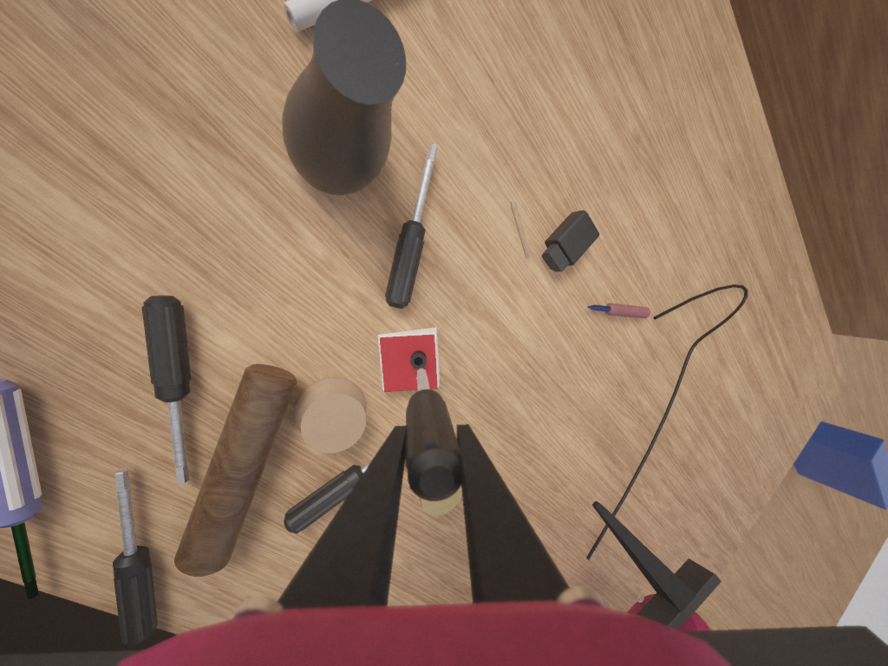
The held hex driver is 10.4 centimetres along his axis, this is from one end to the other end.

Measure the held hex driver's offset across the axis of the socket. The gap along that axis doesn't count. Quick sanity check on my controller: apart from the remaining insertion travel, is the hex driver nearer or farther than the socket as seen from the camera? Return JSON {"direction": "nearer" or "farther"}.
{"direction": "nearer"}
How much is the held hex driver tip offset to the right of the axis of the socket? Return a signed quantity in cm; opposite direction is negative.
0.2
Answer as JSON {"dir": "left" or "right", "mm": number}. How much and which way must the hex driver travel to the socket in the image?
{"dir": "left", "mm": 2}
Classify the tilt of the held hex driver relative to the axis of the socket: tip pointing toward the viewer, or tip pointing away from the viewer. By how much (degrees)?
Away, 3 degrees
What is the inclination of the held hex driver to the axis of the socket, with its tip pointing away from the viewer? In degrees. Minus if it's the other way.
3
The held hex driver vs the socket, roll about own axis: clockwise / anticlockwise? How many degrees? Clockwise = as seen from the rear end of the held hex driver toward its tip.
Hard to tell from this view: probably between 24 degrees clockwise and 4 degrees anticlockwise. A closer look or another angle would help.
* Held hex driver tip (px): (421,372)
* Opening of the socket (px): (418,361)
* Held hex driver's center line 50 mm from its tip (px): (426,405)
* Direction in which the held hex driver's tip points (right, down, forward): [-0.10, -0.15, 0.98]
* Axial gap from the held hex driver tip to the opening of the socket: 2.8 cm
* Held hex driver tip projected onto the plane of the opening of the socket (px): (422,359)
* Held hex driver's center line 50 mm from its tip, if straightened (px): (419,411)
